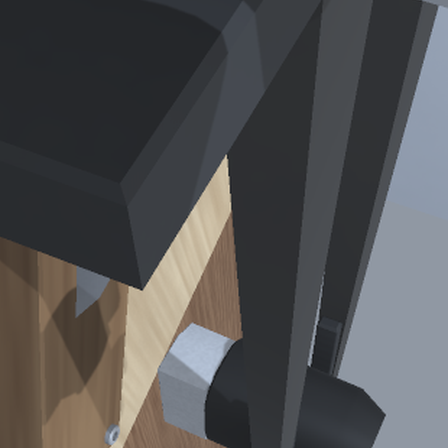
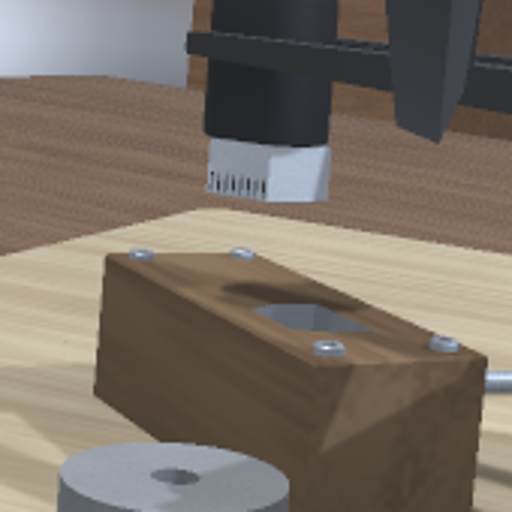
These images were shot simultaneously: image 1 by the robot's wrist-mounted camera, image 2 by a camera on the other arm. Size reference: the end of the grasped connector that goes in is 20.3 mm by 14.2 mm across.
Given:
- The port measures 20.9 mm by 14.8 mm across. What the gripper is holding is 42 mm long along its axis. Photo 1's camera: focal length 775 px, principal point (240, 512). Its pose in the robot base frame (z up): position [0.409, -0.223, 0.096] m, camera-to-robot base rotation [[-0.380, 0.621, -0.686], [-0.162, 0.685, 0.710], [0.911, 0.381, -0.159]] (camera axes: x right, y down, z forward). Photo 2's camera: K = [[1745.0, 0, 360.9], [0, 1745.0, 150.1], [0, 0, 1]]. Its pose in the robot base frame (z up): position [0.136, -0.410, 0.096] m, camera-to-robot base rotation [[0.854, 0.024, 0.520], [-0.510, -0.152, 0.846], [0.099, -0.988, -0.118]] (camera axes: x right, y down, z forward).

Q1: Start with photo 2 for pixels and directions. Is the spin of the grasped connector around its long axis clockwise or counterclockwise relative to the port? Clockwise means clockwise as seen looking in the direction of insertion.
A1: Counterclockwise
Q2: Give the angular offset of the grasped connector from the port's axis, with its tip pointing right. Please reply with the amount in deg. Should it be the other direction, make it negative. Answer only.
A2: 0.9
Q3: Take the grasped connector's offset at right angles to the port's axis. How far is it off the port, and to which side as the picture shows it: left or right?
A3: 10.5 mm to the left
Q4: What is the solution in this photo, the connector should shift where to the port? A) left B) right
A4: B
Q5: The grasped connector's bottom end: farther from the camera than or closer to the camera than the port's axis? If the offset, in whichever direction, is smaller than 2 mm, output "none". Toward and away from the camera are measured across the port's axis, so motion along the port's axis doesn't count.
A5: Farther
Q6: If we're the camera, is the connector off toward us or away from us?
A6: away from us
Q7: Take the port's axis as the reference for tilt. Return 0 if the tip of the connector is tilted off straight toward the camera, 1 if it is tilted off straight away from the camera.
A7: 0
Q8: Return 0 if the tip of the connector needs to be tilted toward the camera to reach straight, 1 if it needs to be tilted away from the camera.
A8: 1
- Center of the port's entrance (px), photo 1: (97, 252)
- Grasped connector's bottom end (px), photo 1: (176, 369)
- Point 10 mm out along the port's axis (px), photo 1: (144, 269)
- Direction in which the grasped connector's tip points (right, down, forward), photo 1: [-0.90, -0.41, 0.13]
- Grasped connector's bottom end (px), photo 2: (260, 195)
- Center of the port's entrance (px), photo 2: (307, 317)
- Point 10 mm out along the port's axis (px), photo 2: (312, 262)
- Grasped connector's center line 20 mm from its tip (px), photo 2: (269, 88)
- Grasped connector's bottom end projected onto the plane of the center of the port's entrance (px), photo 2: (251, 293)
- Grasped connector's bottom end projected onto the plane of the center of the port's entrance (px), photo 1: (96, 338)
